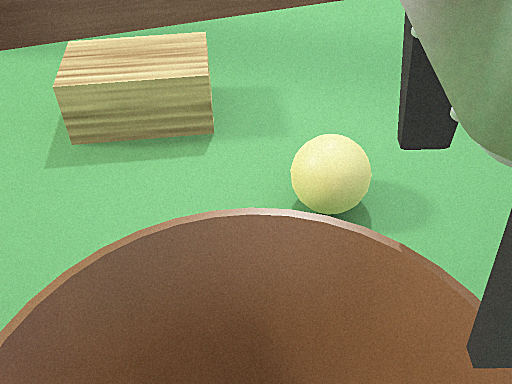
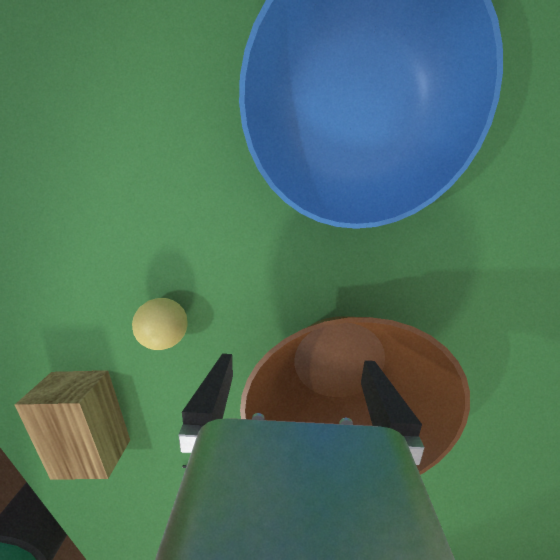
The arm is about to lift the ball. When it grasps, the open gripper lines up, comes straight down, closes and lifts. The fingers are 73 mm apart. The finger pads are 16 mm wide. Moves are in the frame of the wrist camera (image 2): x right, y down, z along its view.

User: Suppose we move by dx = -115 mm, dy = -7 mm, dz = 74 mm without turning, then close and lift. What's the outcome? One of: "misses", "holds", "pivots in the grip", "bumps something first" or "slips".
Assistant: holds

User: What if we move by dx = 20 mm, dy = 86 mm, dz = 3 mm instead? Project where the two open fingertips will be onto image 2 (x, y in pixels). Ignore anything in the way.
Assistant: (268, 514) and (396, 521)

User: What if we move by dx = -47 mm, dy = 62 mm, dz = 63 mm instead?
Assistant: (184, 422) and (279, 427)

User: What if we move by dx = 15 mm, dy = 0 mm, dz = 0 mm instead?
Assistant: (259, 365) and (389, 371)

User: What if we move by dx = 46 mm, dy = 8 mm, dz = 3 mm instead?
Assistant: (313, 377) and (441, 384)
